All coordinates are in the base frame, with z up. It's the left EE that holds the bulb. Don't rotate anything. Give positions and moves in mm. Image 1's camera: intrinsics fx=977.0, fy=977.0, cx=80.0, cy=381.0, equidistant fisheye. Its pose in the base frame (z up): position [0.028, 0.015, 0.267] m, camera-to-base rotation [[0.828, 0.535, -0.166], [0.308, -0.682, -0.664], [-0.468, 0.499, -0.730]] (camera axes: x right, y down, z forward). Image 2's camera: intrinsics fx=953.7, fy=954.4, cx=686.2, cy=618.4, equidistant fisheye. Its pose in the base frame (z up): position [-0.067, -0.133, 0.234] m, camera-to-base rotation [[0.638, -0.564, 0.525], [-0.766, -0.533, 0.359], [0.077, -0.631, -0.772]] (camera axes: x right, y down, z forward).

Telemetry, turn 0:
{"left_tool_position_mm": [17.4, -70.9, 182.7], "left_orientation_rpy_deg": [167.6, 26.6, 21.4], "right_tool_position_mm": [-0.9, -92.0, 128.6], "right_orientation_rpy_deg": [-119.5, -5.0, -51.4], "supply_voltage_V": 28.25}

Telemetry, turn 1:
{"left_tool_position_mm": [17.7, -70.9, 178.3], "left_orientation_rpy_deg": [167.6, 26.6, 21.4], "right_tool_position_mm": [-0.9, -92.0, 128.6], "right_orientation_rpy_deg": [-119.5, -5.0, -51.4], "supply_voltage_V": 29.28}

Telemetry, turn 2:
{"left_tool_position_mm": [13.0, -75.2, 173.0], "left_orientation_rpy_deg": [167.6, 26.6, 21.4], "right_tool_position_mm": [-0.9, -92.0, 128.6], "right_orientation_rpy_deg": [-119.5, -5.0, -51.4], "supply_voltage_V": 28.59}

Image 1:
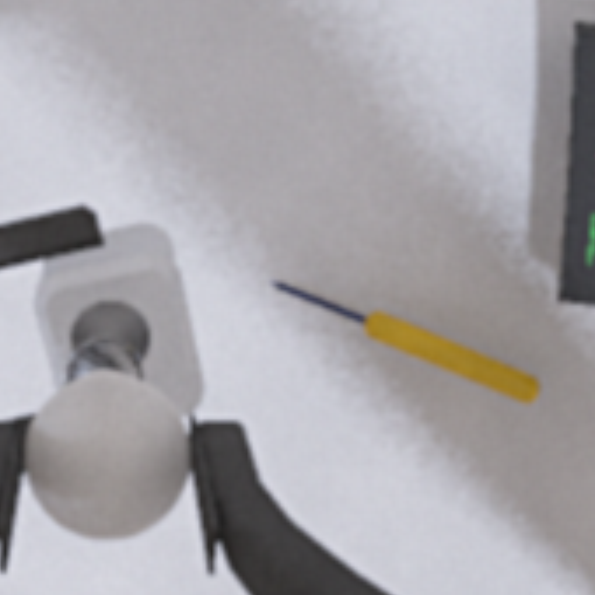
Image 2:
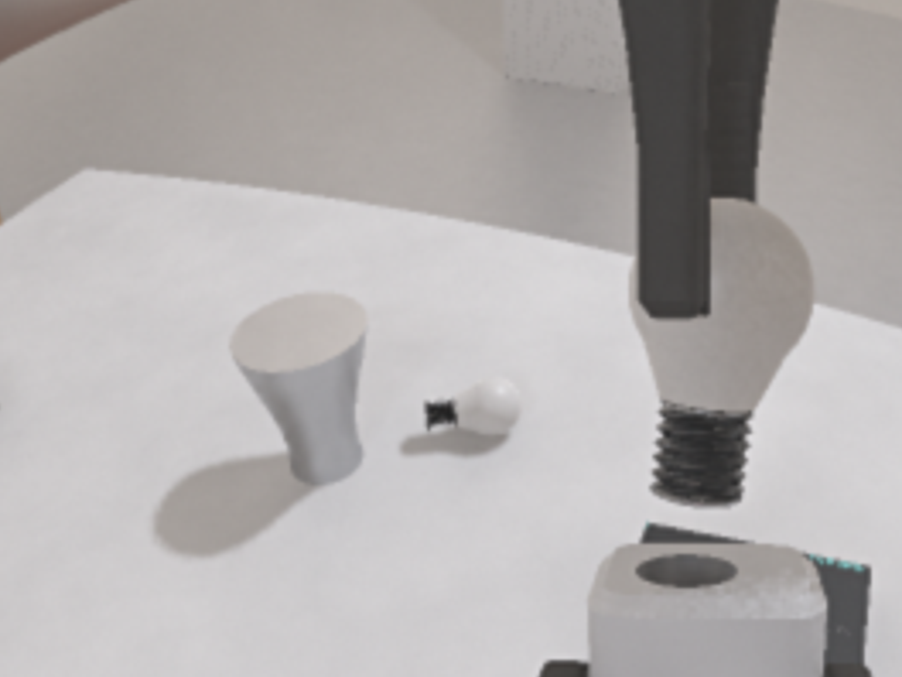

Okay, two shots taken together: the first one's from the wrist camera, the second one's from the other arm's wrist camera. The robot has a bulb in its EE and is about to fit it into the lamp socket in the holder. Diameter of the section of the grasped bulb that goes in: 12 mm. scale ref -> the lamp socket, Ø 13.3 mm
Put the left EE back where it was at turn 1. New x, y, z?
[17.7, -70.9, 178.3]
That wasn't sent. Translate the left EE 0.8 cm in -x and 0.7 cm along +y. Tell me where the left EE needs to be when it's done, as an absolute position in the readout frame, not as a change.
[5.0, -68.2, 173.0]
